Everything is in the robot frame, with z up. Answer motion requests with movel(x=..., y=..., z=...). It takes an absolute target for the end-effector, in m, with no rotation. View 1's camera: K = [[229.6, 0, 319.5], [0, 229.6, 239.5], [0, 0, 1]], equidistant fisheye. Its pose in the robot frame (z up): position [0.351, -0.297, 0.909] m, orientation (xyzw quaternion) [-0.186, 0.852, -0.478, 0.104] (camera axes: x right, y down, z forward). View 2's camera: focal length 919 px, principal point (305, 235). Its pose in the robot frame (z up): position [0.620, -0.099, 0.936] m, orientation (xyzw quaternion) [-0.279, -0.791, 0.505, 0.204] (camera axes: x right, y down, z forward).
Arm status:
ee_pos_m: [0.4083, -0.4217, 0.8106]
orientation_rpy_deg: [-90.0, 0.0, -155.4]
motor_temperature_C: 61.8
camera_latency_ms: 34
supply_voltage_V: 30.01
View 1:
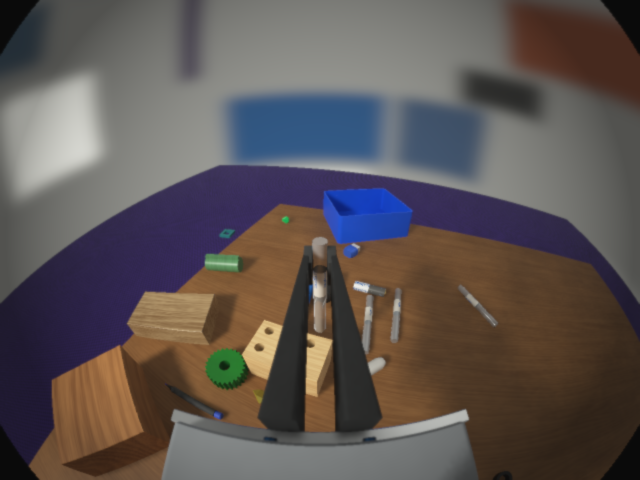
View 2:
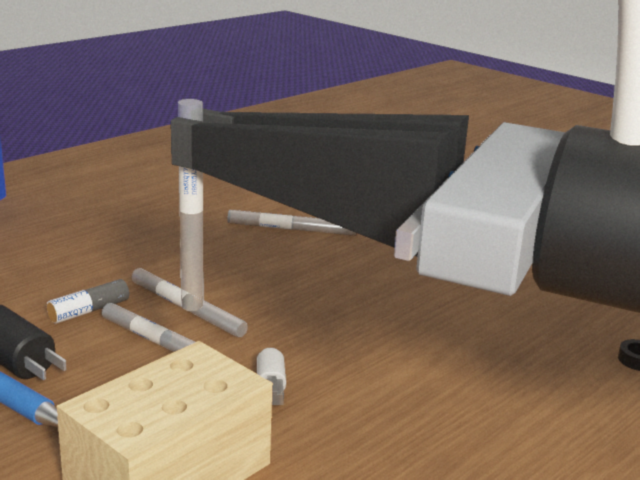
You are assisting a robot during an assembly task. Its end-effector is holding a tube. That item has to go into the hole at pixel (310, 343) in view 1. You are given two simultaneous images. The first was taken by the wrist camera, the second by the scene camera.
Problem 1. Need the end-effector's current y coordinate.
-0.4217 m
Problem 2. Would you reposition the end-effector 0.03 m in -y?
movel(x=0.4083, y=-0.4517, z=0.8106)
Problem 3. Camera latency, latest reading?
34 ms
